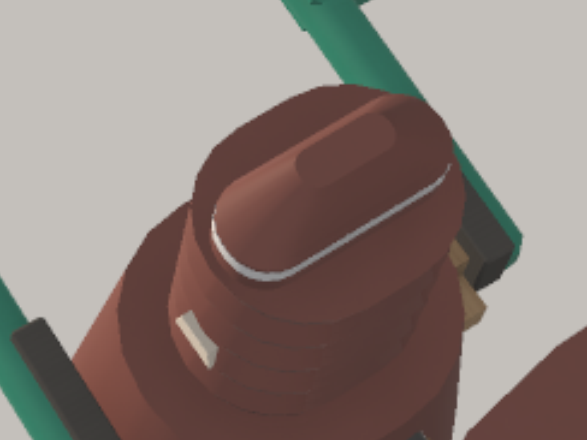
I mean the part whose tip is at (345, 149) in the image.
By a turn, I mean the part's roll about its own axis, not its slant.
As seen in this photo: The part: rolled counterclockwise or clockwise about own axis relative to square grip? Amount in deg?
Counterclockwise, 2 degrees
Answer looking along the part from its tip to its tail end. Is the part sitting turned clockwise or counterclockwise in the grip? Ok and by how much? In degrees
Counterclockwise, 2 degrees
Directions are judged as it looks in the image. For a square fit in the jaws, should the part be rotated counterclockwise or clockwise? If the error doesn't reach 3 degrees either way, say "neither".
neither
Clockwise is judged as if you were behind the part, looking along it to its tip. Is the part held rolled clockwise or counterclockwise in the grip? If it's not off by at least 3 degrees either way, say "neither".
neither
